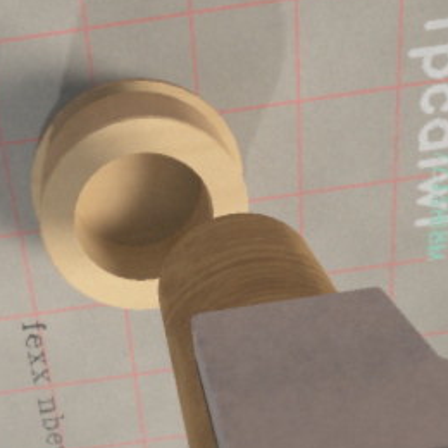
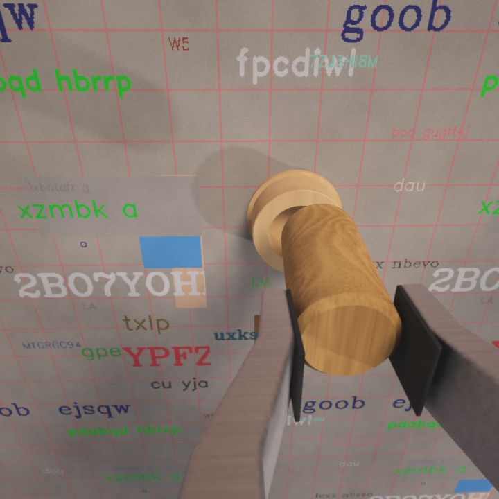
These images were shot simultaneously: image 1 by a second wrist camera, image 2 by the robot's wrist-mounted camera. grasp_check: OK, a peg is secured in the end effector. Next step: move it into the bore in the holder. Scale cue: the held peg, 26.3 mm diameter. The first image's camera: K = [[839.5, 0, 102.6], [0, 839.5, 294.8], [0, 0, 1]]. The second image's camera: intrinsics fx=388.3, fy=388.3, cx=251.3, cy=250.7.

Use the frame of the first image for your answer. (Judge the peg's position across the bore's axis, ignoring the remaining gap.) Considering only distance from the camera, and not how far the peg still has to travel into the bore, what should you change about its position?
Move it closer to the camera
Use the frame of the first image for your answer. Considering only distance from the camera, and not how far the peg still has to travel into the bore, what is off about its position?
It is too far from the camera
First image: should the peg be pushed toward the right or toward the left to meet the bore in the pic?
toward the left
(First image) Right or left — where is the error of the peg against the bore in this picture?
Right
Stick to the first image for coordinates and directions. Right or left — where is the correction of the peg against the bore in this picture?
Left
